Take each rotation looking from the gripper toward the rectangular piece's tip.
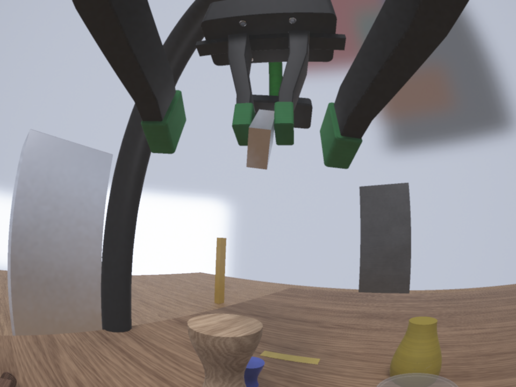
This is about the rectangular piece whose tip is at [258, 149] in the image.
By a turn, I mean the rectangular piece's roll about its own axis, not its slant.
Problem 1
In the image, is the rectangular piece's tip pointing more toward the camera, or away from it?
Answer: toward
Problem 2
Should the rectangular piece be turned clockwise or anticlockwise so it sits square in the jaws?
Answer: clockwise
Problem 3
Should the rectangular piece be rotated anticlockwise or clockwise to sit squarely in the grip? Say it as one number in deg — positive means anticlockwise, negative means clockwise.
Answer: -8.0
